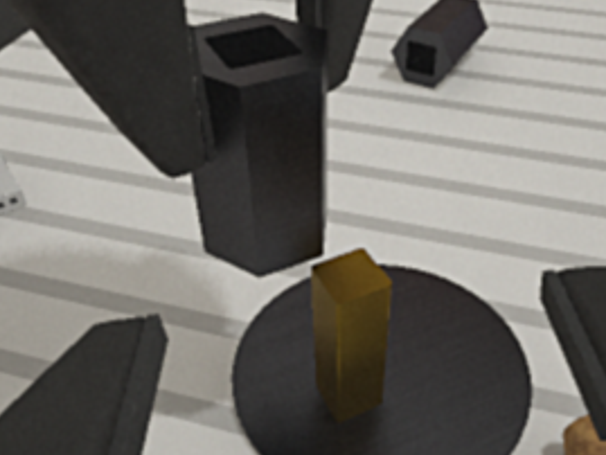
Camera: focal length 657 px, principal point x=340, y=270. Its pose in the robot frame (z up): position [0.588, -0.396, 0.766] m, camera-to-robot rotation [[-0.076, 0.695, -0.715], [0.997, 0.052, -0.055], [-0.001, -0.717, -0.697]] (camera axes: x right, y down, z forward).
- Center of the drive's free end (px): x=350, y=274
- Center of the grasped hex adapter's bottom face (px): x=267, y=233
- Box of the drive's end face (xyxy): [309, 246, 393, 305]
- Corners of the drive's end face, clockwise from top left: x=309, y=265, x=363, y=246, x=393, y=284, x=337, y=305
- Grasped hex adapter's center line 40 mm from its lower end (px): x=253, y=51
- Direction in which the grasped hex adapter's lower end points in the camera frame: [-0.01, 0.72, 0.69]
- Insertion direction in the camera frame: [0.00, 0.72, 0.70]
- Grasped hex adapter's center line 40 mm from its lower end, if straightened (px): x=249, y=52
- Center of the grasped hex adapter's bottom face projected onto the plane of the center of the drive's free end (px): x=269, y=243

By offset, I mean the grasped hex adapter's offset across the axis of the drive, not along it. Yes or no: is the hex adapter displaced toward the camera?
No

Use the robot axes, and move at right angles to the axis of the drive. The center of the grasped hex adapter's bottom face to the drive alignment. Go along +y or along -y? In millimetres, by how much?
+y, 18.0 mm

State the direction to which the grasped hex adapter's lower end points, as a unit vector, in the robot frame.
[0.01, -0.01, -1.00]

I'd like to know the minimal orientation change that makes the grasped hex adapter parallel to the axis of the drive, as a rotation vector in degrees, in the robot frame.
[1, 0, 0]
